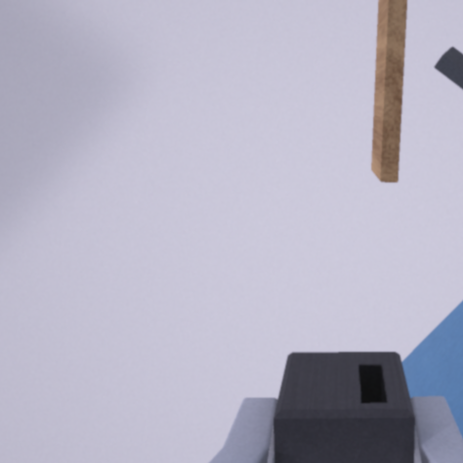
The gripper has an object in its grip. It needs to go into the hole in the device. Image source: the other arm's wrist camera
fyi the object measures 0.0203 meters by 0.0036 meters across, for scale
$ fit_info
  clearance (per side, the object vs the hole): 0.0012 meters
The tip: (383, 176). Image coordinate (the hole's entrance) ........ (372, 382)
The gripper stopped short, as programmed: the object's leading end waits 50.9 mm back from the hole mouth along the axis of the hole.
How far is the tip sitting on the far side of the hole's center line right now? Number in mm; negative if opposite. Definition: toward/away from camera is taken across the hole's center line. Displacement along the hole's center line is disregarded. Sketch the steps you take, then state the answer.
Tip at (383, 176), hole at (372, 382)
Gap along the axis ≈ 50.9 mm
Pushed straight in, it lands at (382, 399)
Its miss has a component of 17.0 px closer to the camera
Scale that way ≈ 1.81 px/mm
Offset = 17.0 / 1.81 = 9.4 mm
Answer: -9.4

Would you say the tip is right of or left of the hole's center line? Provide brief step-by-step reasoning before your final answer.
Tip at (383, 176), hole at (372, 382)
Gap along the axis ≈ 50.9 mm
Pushed straight in, it lands at (382, 399)
Its miss has a component of 10.0 px right
Scale that way ≈ 4.25 px/mm
Offset = 10.0 / 4.25 = 2.4 mm
Answer: Right
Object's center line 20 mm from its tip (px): (388, 79)
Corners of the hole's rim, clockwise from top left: (358, 364), (381, 364), (387, 402), (361, 402)
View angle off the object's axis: 83°
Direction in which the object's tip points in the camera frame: [-0.04, 0.98, 0.21]
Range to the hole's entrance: 15.9 cm
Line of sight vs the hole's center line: 66°
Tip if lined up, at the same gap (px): (372, 172)
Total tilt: 3°
